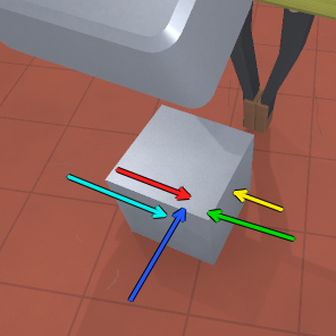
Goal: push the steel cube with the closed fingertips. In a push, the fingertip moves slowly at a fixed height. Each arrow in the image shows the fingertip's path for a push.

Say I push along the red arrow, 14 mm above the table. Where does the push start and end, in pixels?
From [117, 169] to [188, 196]

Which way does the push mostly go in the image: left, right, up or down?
right

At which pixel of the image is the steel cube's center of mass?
[188, 186]

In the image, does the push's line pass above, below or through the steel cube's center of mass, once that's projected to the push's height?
Through it

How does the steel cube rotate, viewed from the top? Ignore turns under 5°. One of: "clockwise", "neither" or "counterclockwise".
neither
